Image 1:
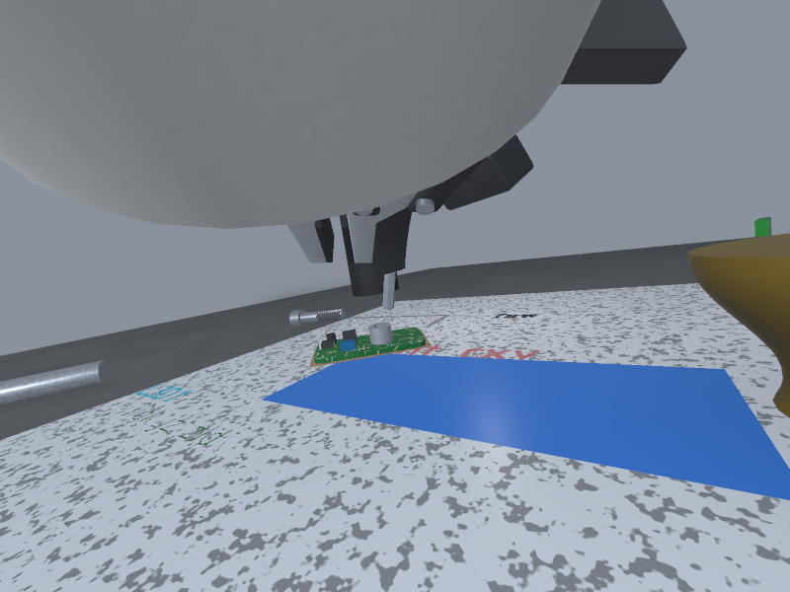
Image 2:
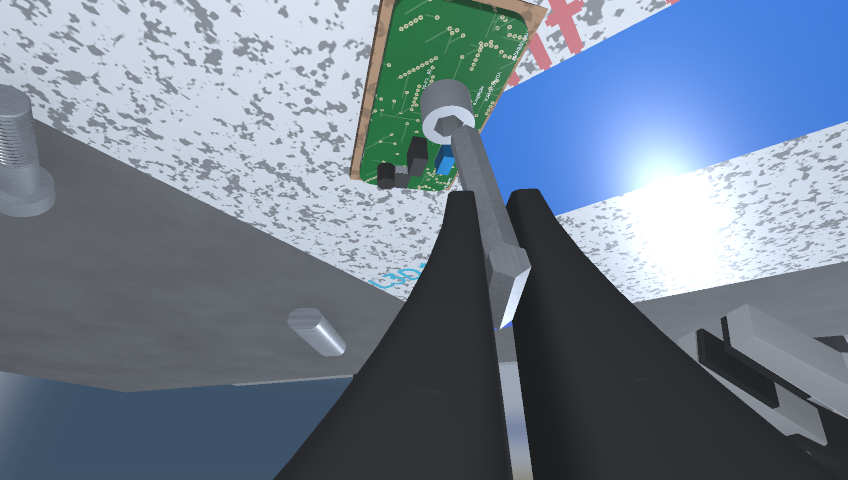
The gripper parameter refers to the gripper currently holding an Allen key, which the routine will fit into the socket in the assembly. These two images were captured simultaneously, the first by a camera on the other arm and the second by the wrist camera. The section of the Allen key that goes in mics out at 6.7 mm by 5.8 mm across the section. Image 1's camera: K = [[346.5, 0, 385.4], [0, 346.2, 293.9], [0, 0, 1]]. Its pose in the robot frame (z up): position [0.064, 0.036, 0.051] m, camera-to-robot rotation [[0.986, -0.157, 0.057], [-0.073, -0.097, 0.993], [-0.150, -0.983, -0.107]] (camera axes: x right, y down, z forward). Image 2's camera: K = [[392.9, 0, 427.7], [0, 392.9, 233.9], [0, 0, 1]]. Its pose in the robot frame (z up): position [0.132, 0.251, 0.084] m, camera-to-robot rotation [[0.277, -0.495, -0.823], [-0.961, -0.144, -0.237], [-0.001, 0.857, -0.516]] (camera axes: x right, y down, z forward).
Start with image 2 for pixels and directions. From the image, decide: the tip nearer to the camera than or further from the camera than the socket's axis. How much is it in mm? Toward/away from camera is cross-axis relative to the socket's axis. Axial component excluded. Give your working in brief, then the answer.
Image 2: tip at (464, 136), socket at (448, 126)
Image 1: tip at (388, 308), socket at (379, 325)
Let g be the gap along the axis, d the offset away from image 2's camera, and s the offset to the right in image 2
s ≈ 3.1 mm
In image 2 it looks 2.6 mm out along the axis: 0.71 g + 0.7 d - 0.02 s = 2.6
In image 1 it looks 8.7 mm out along the axis: 0.96 g - 0.12 d - 0.24 s = 8.7
Solving: g = 9.2 mm, d = -5.5 mm
So: 5.5 mm nearer
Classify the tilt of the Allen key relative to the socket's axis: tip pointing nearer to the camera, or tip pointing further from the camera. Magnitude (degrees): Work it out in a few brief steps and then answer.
If it were straight, the Allen key would be seen about 47° from end-on
It's seen about 37° from end-on
Its rear end leans 47 - 37 = 10° nearer to the camera, so its tip points further from the camera
So: 10° further
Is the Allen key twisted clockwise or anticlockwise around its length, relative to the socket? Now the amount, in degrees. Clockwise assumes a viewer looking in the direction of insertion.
15° anticlockwise
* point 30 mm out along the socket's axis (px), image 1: (371, 273)
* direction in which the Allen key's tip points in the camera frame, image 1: [-0.05, 0.98, 0.17]
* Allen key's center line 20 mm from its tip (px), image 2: (484, 201)
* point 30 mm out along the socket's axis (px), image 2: (463, 234)
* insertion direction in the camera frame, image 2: [-0.07, -0.87, 0.50]
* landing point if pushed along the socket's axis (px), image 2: (459, 106)
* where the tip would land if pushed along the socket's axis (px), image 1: (390, 324)
